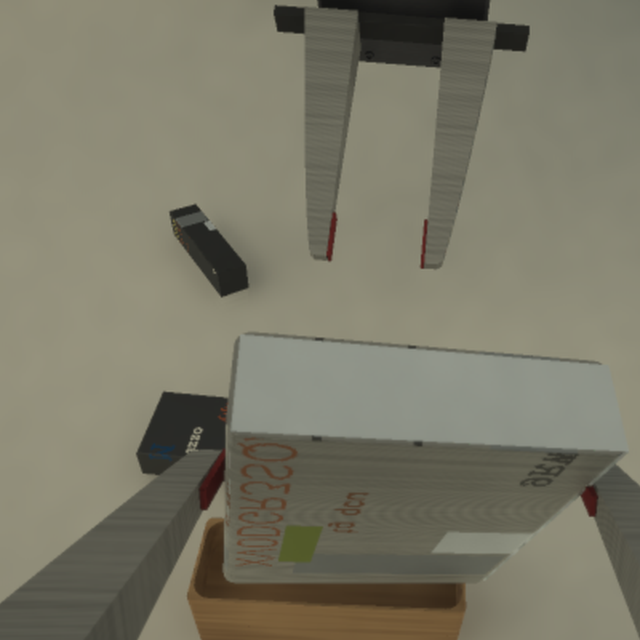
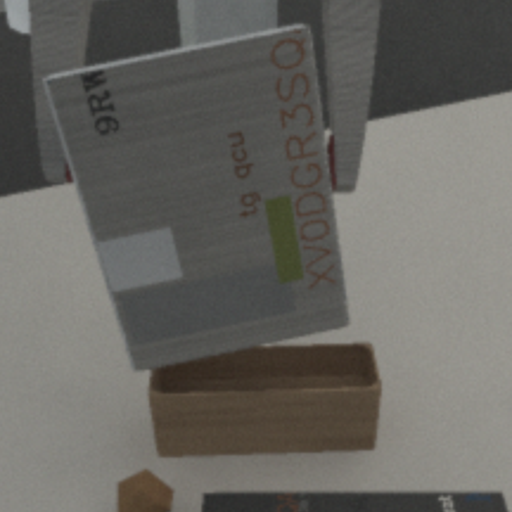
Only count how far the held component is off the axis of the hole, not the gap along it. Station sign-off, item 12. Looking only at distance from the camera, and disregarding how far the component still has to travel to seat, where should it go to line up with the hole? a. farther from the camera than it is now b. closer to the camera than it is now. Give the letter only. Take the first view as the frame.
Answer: a

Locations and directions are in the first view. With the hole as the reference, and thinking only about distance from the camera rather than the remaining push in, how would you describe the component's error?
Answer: Closer to the camera than the target

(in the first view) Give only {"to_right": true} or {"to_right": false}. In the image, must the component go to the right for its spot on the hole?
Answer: {"to_right": false}

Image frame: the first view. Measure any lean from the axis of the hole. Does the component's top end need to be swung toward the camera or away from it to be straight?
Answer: The top end needs to be swung away from the camera.

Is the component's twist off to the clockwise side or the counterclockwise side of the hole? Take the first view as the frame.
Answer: counterclockwise

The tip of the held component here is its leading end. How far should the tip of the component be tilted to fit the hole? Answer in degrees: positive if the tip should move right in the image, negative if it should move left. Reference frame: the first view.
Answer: +8°

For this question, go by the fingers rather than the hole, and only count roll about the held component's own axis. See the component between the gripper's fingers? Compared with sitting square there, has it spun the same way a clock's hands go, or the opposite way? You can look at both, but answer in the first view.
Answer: It has spun the opposite way to a clock's hands, by 4°.

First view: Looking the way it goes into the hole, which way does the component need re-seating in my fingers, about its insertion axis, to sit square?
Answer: Clockwise
